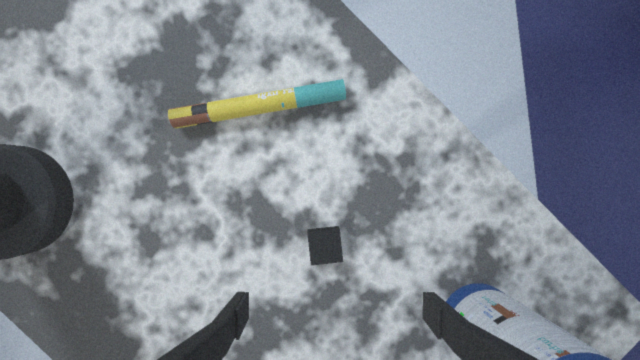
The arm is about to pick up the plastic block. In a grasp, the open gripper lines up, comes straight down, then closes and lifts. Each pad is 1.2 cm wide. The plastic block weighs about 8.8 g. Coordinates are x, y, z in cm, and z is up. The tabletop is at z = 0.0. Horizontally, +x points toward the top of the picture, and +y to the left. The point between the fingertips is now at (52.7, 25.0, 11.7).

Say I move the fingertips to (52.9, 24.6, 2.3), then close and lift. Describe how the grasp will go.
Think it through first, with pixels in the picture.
Open fingertips: (282, 248) and (382, 248)
Their height above the table: 2.3 cm
Way in: clear.
Between the pads: nothing. They close 0.9 cm short of it.
Answer: The fingers miss it, and close on air.

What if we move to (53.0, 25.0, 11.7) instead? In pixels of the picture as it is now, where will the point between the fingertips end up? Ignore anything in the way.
(336, 298)

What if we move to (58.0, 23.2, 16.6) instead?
(416, 193)

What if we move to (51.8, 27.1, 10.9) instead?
(291, 316)

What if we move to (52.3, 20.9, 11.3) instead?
(424, 309)

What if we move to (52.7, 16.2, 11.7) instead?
(531, 303)

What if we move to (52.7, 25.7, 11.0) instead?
(320, 298)

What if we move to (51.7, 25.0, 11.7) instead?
(336, 328)

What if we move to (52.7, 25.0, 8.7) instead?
(332, 280)
